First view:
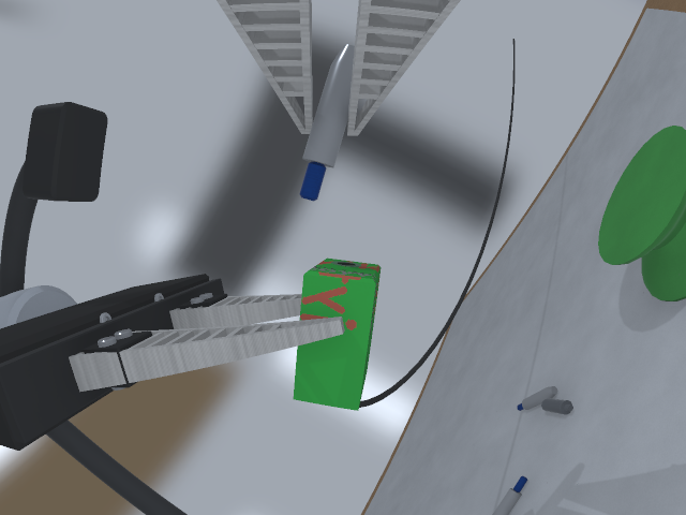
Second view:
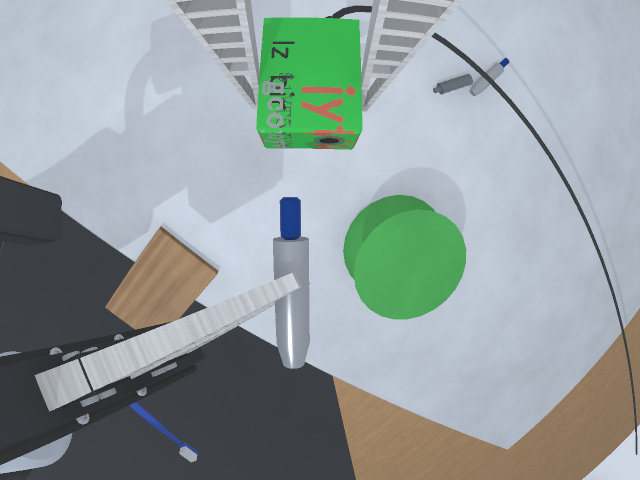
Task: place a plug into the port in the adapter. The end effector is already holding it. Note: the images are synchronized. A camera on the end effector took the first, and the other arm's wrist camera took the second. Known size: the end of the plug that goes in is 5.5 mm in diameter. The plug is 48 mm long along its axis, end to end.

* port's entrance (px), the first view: (346, 264)
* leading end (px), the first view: (307, 199)
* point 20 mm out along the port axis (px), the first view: (353, 200)
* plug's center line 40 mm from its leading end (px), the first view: (345, 72)
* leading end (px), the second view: (290, 197)
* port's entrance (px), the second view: (329, 140)
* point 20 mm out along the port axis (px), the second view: (328, 206)
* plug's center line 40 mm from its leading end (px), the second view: (293, 339)
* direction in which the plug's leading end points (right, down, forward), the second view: [-0.01, -0.99, -0.16]
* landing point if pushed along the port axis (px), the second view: (291, 127)
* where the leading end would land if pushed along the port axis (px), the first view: (301, 263)
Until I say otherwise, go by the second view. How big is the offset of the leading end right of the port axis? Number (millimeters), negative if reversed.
-10.7
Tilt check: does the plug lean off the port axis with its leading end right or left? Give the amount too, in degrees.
left, 1 deg
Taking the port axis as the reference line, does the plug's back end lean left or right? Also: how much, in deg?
right, 1 deg
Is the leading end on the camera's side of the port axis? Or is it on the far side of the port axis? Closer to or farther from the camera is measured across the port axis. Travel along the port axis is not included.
camera's side
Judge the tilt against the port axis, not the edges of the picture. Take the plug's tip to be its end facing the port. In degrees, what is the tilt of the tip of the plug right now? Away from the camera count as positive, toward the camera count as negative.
-10°
